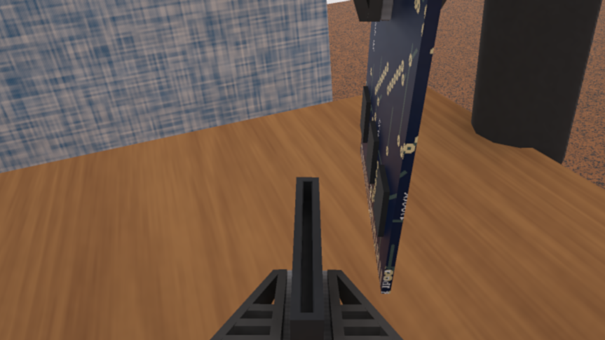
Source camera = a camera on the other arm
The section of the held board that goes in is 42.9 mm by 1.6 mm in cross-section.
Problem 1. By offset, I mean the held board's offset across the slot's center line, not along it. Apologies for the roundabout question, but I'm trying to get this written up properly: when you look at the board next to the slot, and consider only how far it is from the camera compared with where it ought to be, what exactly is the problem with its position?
It's too far from the camera
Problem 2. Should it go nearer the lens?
Yes
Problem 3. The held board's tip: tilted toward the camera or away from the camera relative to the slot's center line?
Away
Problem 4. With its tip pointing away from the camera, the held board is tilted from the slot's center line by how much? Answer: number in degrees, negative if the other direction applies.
8.7
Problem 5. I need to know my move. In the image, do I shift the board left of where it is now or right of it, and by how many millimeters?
Left of it, 13.6 mm
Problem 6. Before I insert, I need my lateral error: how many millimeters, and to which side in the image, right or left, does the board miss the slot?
13.6 mm, right
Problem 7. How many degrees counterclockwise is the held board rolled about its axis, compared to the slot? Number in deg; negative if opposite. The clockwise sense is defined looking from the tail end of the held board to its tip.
0.0
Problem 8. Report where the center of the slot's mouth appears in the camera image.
[307, 233]
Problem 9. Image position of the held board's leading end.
[372, 211]
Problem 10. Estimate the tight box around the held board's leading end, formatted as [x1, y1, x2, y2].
[360, 152, 389, 293]
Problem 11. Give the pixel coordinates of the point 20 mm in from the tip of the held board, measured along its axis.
[381, 132]
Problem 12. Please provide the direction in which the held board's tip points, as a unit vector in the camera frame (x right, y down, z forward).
[0.01, 0.78, 0.62]
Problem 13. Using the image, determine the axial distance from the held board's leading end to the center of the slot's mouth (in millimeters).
3.6
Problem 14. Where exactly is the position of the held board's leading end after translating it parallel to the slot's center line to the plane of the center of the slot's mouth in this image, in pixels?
[371, 224]
